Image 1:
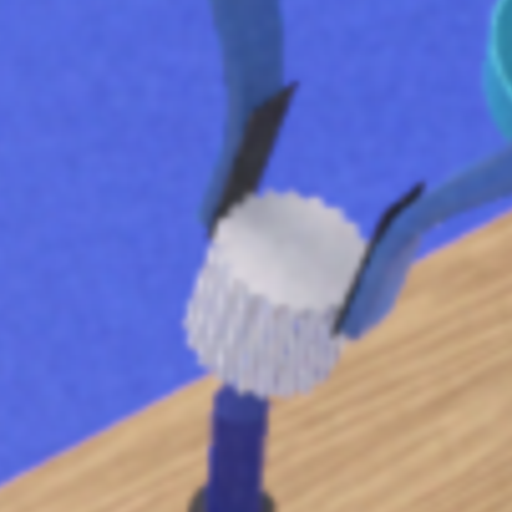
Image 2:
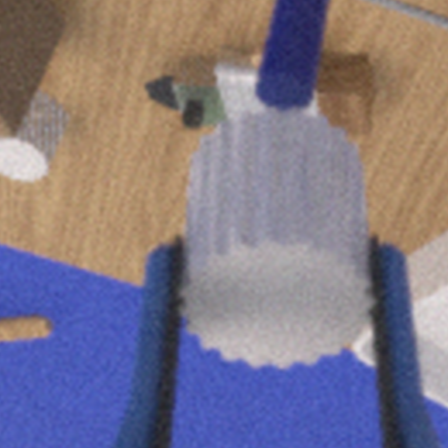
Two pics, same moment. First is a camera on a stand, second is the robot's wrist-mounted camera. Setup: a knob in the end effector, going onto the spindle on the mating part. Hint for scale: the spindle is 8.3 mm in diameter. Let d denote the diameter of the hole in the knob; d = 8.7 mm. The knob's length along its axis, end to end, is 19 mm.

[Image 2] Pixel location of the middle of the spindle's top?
[283, 93]
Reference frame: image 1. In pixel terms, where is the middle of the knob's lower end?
[261, 337]
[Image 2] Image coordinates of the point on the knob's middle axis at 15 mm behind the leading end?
[276, 276]
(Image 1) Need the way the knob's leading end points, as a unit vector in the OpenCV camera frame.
[-0.25, 0.62, 0.75]
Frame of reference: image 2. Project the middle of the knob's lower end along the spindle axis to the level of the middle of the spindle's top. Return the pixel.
[292, 86]
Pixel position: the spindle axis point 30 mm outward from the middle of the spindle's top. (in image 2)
[240, 305]
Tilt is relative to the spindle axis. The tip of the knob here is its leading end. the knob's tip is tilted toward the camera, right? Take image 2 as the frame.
no
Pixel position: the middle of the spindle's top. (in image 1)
[241, 401]
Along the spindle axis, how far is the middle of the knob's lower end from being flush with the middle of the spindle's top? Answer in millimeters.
13 mm
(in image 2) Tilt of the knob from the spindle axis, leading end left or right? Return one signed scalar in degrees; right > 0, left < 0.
-9
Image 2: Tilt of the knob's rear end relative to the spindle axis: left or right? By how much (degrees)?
Right, 9°
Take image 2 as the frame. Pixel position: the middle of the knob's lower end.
[276, 169]
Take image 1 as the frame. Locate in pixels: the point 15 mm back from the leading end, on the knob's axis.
[288, 268]
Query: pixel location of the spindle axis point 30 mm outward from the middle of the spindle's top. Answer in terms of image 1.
[252, 256]
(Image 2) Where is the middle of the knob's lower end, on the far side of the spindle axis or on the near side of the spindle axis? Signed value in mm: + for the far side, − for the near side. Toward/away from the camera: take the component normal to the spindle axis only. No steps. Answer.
-2
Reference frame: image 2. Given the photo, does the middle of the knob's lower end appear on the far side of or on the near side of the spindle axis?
Near side
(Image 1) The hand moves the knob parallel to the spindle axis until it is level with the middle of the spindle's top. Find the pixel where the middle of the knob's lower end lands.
[255, 399]
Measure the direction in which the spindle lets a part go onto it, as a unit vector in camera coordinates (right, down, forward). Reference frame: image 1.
[-0.05, 0.66, 0.75]
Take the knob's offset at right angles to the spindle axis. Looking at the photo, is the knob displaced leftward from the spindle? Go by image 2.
No
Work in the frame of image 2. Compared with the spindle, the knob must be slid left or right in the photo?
Left
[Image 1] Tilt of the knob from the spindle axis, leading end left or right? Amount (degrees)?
Left, 11°
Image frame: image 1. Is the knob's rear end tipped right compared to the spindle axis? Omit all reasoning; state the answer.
Yes
